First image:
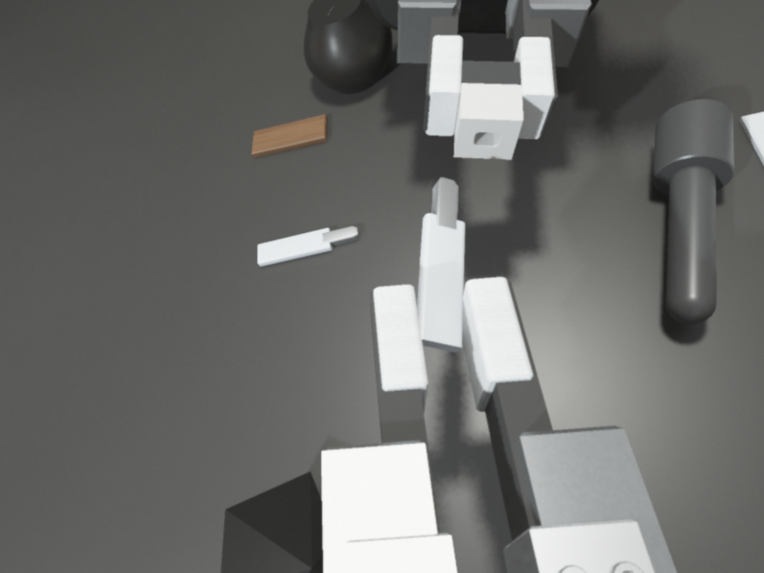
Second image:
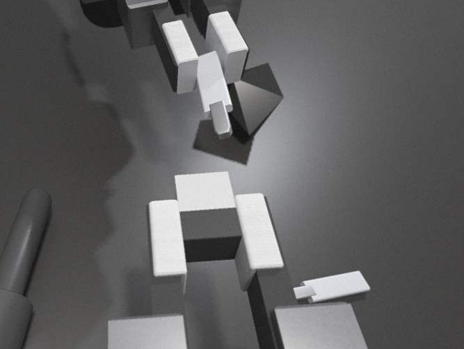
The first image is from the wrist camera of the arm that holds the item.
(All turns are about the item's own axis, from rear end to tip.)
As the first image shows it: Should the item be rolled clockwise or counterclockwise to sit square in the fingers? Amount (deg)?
17 deg counterclockwise
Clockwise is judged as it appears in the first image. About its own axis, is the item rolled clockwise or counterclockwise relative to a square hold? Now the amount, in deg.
17 deg clockwise
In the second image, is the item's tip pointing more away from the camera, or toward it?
Toward
